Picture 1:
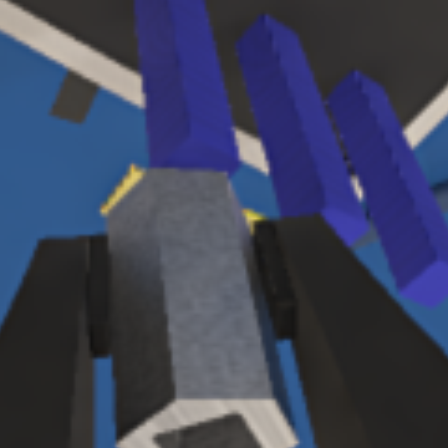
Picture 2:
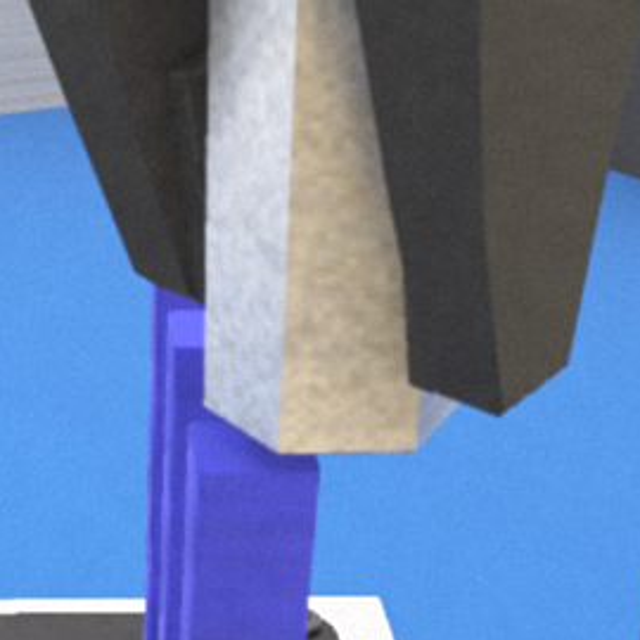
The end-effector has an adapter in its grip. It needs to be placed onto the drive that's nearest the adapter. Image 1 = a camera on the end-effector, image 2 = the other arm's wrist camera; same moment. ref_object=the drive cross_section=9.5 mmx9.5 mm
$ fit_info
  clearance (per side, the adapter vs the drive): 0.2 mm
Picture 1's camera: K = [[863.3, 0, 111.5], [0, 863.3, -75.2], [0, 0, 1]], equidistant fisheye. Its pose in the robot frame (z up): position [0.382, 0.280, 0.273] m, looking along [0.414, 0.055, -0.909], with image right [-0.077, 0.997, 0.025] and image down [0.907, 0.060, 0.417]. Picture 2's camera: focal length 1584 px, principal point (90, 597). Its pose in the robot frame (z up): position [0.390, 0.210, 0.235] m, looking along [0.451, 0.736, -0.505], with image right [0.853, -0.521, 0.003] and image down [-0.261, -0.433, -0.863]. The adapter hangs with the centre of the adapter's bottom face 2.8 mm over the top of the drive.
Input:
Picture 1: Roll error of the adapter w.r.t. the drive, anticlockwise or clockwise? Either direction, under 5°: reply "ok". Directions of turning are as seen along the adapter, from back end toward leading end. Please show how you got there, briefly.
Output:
Across its leading end, its midline runs from (120, 235) to (236, 194)
Matched to the drive, that would run from (141, 252) to (216, 175)
So it's rolled about 32° clockwise
Final answer: Clockwise

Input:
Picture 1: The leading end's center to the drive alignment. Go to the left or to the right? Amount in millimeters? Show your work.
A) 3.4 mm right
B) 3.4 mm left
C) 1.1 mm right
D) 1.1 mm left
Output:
Leading end at (177, 215), drive at (196, 171)
Gap along the axis ≈ 2.8 mm
Pushed straight on, it lands at (176, 202)
Its miss has a component of 24.5 px to the left
Scale that way ≈ 7.12 px/mm
Offset = 24.5 / 7.12 = 3.4 mm
Final answer: A

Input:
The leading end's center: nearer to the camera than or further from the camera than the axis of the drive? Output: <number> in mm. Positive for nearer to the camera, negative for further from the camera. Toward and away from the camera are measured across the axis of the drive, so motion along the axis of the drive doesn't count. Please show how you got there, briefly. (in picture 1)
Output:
Picture 1: leading end at (177, 215), drive at (196, 171)
Picture 2: leading end at (332, 406), drive at (252, 446)
Let g be the gap along the axis, d the offset away from picture 1's camera, and s the offset to the right in picture 1
s ≈ -3.4 mm
In picture 1 it looks 5.8 mm out along the axis: 0.66 g + 0.75 d + 0.02 s = 5.8
In picture 2 it looks 3.4 mm out along the axis: 0.91 g + 0.33 d + 0.26 s = 3.4
Solving: g = 2.7 mm, d = 5.4 mm
Final answer: -5.4

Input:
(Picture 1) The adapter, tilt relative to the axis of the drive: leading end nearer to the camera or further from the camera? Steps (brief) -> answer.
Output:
If it were straight, the adapter would be seen about 44° from end-on
It's seen about 43° from end-on
Its back end leans 44 - 43 = 1° nearer to the camera, so its leading end points further from the camera
Final answer: Further

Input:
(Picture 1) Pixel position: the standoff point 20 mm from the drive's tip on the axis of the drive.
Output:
(213, 276)

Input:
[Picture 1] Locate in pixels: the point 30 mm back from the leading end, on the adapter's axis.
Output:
(201, 385)

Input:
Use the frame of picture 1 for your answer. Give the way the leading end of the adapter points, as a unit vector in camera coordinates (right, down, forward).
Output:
[-0.03, -0.39, 0.92]

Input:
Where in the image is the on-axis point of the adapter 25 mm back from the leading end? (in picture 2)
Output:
(351, 80)

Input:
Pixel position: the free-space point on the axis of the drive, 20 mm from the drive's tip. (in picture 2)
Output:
(268, 194)

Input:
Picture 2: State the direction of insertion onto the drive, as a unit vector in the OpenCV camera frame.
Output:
[0.00, 0.86, 0.51]

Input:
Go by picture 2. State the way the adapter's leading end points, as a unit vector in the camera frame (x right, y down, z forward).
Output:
[0.02, 0.86, 0.51]

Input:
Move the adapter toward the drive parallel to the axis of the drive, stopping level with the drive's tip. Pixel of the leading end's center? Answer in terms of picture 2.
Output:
(329, 439)

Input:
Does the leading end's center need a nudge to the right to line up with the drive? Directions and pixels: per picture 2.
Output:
No
